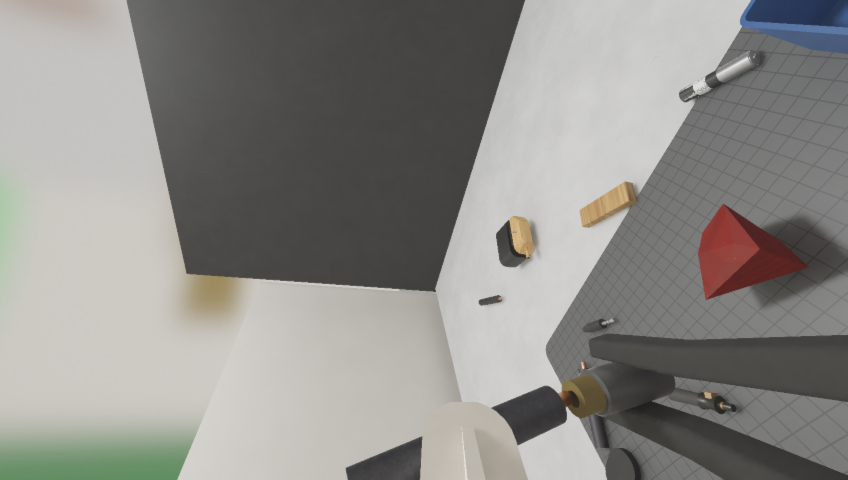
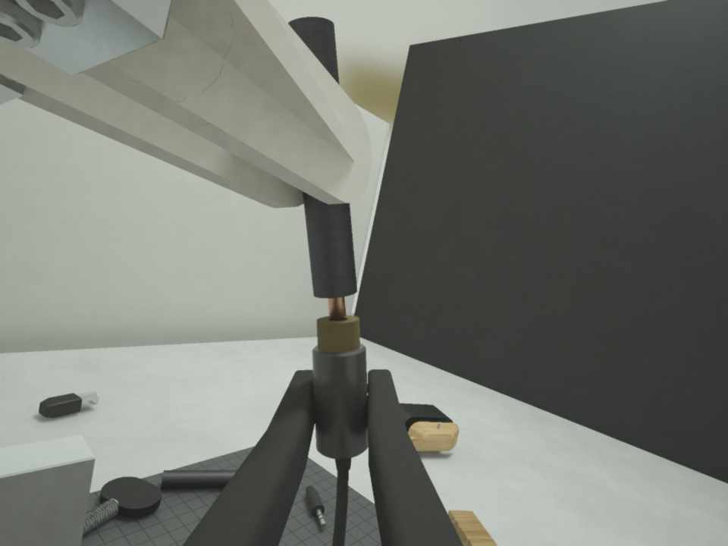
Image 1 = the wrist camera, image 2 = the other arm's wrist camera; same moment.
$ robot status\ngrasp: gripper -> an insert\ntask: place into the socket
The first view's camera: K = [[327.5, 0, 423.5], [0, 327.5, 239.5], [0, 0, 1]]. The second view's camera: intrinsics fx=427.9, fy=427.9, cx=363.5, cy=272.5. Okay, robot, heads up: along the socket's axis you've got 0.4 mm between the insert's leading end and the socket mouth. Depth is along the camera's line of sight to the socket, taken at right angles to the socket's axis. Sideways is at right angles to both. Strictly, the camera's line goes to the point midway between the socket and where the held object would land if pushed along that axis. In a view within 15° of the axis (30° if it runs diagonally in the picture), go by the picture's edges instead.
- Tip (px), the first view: (568, 397)
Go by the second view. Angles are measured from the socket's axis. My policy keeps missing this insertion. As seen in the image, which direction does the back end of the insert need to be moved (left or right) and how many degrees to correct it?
Right, 3 degrees
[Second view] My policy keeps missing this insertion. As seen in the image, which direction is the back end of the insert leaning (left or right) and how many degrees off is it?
Left, 3 degrees
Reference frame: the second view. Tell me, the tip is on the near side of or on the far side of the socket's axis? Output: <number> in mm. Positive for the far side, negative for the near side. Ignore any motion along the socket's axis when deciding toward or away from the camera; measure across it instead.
2.0
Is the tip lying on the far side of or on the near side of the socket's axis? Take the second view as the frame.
Far side
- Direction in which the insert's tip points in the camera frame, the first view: [0.92, -0.16, 0.36]
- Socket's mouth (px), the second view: (337, 319)
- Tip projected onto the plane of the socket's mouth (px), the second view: (337, 317)
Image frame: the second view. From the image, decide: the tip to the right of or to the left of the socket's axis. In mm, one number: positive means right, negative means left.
0.0
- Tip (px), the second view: (337, 316)
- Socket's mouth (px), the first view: (573, 399)
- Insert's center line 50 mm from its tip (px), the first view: (425, 460)
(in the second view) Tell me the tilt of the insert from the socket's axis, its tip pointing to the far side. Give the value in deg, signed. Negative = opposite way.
5
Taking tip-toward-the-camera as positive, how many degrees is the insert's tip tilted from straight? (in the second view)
-5 degrees
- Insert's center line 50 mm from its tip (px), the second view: (318, 117)
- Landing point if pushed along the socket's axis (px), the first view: (569, 397)
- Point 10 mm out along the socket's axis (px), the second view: (336, 280)
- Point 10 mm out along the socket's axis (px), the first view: (546, 407)
